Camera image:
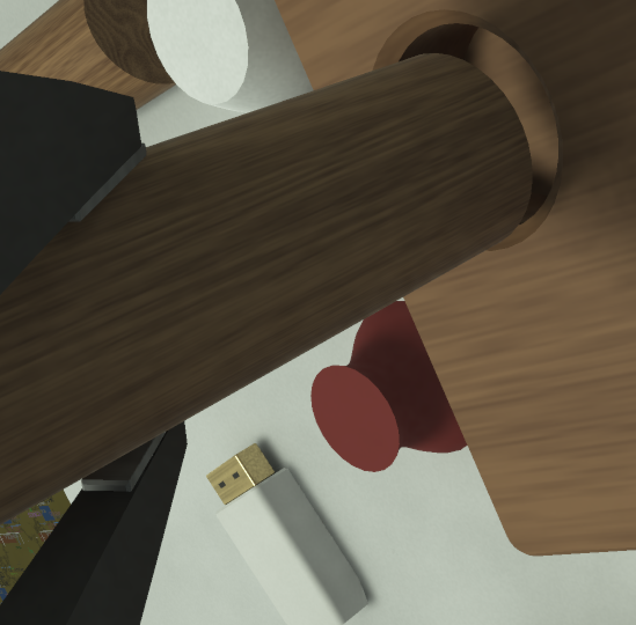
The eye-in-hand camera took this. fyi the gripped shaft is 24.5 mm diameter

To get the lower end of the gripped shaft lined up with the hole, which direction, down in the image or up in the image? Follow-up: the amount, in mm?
1.7 mm up
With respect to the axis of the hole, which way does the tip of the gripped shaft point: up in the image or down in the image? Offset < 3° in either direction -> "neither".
neither
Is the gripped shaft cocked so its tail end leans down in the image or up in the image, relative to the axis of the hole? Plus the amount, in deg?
1° down
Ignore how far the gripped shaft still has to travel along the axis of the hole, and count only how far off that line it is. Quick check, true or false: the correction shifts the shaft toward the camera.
False
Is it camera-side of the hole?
Yes.
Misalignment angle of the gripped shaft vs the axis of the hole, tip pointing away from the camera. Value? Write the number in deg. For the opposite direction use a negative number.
0
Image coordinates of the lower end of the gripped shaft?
(449, 154)
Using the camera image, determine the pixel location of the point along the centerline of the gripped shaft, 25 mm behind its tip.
(301, 220)
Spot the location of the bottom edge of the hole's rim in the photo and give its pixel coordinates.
(502, 233)
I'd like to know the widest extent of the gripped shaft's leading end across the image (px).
204
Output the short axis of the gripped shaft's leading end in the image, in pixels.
147
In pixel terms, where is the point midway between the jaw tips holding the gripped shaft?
(144, 277)
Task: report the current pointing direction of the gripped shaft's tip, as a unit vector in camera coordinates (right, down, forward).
[0.56, -0.38, 0.73]
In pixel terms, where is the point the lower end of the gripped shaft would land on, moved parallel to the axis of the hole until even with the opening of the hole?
(484, 139)
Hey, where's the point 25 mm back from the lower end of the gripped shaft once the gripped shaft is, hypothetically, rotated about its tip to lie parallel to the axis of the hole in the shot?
(301, 218)
